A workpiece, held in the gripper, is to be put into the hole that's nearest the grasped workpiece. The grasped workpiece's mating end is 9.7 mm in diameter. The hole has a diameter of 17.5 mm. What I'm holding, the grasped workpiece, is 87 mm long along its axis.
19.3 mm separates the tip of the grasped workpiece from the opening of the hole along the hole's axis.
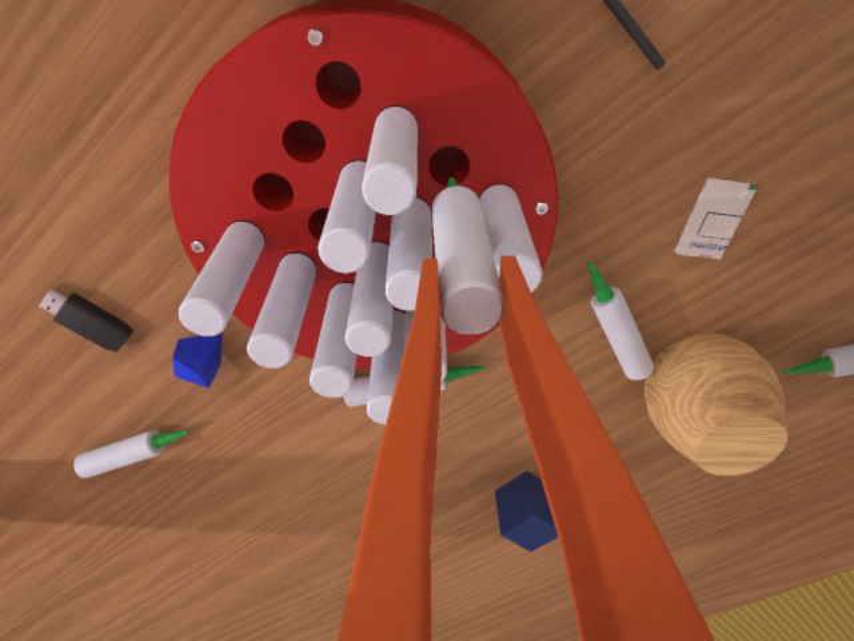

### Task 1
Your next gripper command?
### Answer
It's lined up and straight, so push it straight in.
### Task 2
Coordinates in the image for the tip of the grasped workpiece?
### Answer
(451, 179)
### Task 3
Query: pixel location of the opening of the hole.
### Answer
(449, 166)
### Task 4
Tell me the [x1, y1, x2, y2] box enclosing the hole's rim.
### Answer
[428, 146, 470, 186]
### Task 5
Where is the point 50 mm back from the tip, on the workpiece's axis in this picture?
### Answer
(461, 242)
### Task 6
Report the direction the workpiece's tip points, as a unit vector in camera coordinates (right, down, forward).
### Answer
[-0.03, -0.60, 0.80]
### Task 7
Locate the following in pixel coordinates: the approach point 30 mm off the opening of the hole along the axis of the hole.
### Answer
(452, 196)
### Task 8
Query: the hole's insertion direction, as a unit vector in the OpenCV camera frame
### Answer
[-0.01, -0.60, 0.80]
